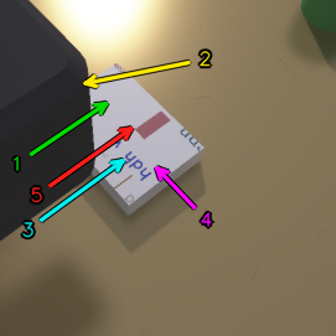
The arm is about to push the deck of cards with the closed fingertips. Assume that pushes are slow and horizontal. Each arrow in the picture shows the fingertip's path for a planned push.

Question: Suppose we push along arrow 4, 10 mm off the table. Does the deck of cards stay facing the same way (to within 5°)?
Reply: Yes.
